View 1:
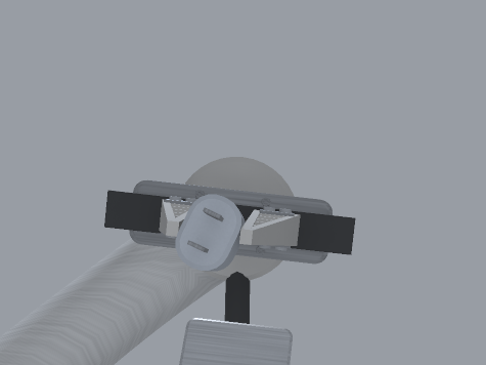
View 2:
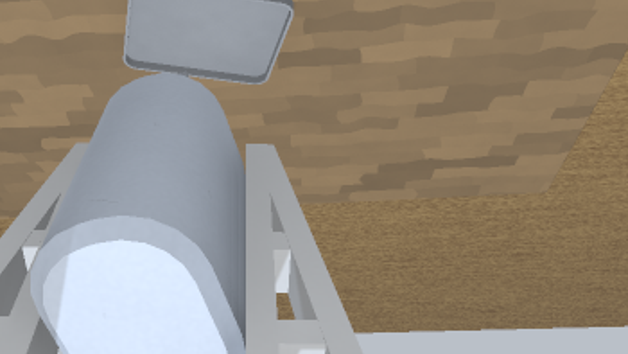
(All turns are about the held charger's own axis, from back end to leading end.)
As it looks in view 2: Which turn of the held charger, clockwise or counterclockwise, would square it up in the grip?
Clockwise
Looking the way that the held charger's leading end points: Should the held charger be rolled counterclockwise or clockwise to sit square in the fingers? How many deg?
Clockwise, 19 deg
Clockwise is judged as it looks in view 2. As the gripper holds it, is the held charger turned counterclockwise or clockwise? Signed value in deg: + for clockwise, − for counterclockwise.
-19
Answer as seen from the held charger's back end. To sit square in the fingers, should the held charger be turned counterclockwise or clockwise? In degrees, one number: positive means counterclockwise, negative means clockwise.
-19
